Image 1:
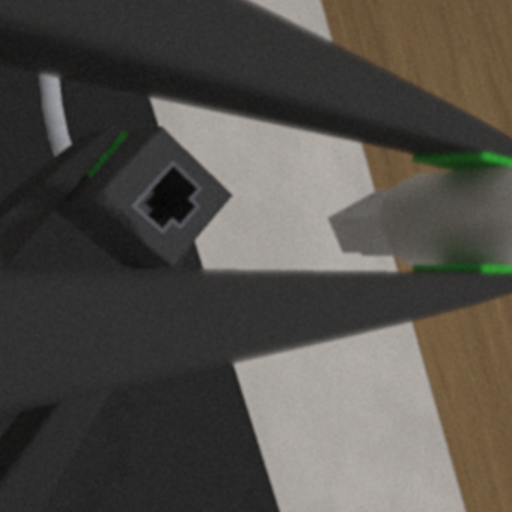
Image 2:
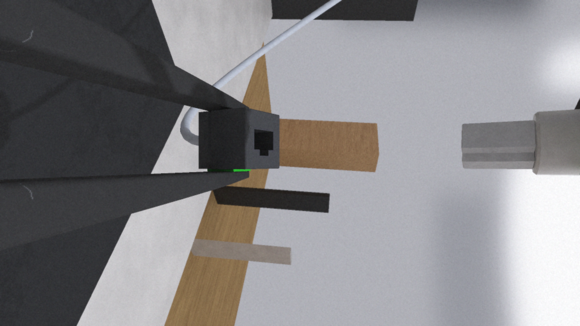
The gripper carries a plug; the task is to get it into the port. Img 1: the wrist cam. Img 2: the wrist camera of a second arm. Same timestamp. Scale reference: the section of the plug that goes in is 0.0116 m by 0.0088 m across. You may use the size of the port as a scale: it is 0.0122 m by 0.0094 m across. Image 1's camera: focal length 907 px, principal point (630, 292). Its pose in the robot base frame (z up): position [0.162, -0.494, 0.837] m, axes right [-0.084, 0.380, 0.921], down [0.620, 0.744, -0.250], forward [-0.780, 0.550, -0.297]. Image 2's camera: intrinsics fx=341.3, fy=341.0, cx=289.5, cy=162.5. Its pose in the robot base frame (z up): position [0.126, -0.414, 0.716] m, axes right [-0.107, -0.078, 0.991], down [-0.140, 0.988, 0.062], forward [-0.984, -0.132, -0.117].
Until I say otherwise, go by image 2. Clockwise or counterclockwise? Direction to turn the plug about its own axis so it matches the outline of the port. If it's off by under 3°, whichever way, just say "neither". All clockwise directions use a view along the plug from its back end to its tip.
Counterclockwise
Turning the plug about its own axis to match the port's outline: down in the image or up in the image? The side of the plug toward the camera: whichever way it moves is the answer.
Down
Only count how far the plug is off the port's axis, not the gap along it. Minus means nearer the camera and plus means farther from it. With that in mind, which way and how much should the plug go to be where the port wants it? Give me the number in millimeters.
+5.7 mm
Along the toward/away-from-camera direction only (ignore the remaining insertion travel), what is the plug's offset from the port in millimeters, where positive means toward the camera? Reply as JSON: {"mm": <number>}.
{"mm": 5.7}
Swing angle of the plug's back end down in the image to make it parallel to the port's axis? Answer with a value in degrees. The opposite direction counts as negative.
0
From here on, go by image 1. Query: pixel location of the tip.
(359, 221)
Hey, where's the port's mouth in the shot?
(167, 197)
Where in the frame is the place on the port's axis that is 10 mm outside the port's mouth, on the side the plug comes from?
(191, 195)
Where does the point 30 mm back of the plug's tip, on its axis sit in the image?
(481, 216)
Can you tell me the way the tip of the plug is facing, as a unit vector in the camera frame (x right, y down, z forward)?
[-0.81, -0.02, 0.59]
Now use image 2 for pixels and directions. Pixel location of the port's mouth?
(264, 140)
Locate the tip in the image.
(463, 145)
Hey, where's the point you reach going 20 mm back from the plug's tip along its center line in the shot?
(560, 143)
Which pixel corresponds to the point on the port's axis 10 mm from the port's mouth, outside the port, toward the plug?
(287, 139)
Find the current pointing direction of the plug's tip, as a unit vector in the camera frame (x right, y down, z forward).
[-0.86, 0.00, 0.51]
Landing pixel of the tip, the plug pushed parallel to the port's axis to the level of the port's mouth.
(255, 150)
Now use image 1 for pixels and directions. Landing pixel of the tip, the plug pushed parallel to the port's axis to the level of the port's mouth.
(165, 227)
